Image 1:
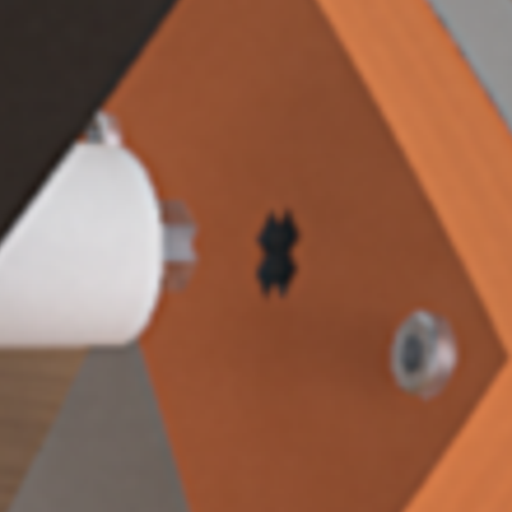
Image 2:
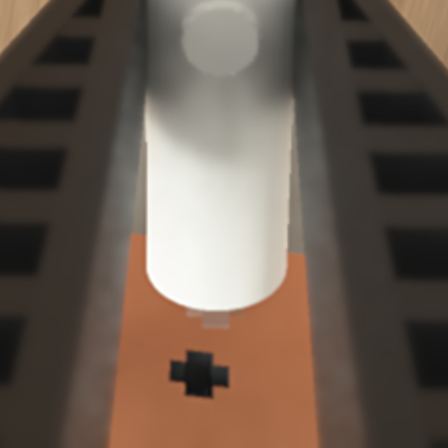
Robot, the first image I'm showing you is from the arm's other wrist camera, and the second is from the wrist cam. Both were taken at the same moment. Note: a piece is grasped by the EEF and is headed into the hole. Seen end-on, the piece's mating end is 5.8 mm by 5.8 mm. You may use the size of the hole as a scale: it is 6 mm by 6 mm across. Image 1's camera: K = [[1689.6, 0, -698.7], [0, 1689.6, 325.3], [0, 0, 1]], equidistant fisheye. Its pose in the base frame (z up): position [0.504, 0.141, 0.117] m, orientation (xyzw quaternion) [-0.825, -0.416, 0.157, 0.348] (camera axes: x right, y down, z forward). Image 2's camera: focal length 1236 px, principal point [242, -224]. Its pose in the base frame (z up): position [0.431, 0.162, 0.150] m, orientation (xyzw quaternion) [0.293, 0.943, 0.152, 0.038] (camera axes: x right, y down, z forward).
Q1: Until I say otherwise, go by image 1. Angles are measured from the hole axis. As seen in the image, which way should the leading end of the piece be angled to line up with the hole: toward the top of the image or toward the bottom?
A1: bottom

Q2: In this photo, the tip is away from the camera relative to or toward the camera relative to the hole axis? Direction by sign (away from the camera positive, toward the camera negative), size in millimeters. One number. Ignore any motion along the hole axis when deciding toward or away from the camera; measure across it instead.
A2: 1.0

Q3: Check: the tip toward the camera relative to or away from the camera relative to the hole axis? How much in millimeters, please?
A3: 1.0 mm away

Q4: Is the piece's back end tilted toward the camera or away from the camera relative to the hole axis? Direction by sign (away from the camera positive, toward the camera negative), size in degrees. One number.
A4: -6.0
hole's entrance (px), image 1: [277, 254]
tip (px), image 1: [176, 245]
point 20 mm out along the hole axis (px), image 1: [11, 219]
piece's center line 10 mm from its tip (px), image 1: [47, 243]
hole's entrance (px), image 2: [199, 373]
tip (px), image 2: [216, 307]
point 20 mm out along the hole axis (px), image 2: [230, 205]
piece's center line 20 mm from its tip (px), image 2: [219, 131]
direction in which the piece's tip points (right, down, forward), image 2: [-0.02, 0.95, 0.30]
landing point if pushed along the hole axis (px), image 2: [205, 367]
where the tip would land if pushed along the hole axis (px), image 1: [269, 257]

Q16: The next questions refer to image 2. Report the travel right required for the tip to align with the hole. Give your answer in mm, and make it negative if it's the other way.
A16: -0.4
